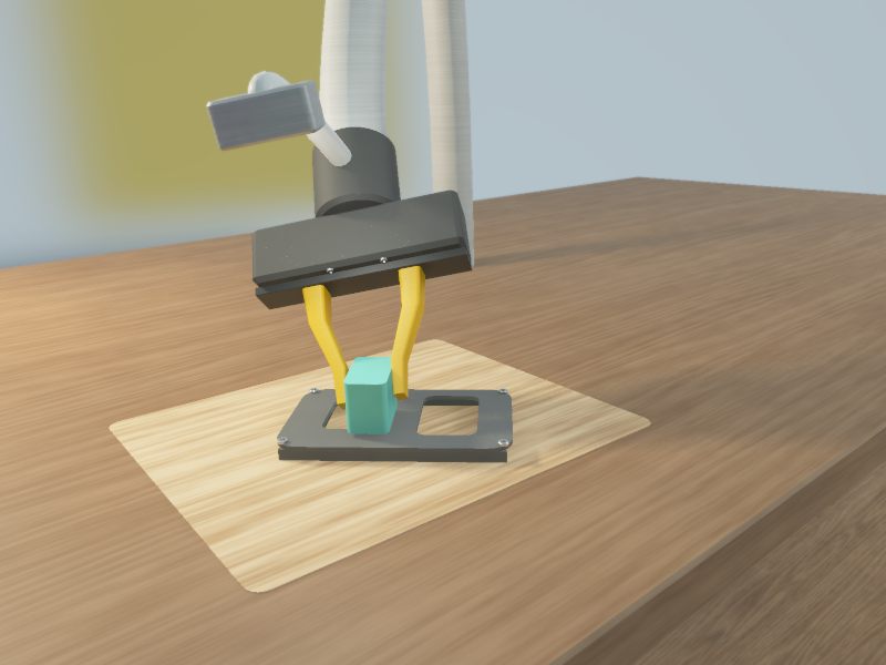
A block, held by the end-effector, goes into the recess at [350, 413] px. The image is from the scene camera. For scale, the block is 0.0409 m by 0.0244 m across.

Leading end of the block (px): (373, 418)
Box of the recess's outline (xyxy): [322, 400, 376, 428]
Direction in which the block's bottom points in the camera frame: [0.03, 0.94, 0.34]
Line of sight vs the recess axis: 67°
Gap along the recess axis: 3.3 mm
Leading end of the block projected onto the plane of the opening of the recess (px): (373, 423)
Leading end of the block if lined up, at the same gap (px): (350, 408)
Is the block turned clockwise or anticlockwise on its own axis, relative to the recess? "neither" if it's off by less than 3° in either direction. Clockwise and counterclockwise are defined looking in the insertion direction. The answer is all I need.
neither
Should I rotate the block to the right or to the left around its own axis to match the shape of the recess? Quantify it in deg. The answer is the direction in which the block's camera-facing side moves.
0°
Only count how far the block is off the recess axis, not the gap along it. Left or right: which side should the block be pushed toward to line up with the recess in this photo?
left
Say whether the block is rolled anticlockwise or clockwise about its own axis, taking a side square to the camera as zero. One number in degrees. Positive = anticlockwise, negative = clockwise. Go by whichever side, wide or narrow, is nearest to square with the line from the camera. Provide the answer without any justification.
-11
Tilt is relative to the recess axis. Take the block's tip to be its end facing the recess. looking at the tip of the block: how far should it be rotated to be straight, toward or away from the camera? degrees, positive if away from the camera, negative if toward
-2°
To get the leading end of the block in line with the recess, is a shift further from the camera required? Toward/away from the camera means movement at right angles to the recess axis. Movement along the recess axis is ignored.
Yes
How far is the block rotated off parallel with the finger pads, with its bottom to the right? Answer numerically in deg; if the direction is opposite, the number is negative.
-11
